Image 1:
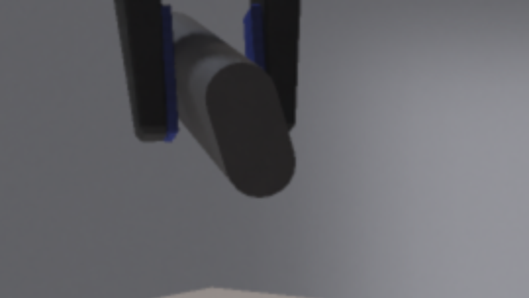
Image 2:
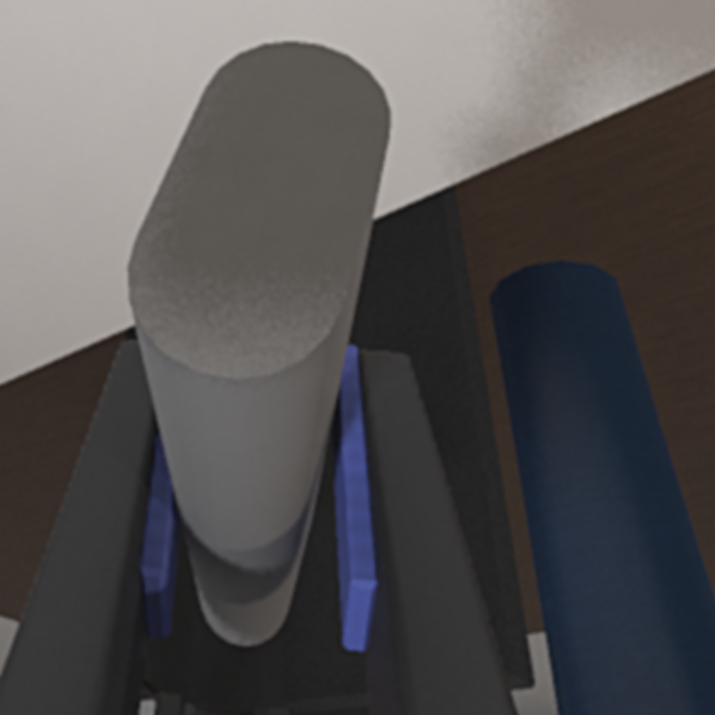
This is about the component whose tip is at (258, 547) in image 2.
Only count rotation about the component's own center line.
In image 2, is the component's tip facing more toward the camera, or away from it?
Away
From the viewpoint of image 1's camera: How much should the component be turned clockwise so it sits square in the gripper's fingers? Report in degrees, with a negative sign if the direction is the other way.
16
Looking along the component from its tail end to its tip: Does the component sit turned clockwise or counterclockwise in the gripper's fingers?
Clockwise
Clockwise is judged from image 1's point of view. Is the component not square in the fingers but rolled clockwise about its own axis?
No
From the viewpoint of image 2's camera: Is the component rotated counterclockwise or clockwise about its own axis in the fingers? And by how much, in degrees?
16 degrees clockwise
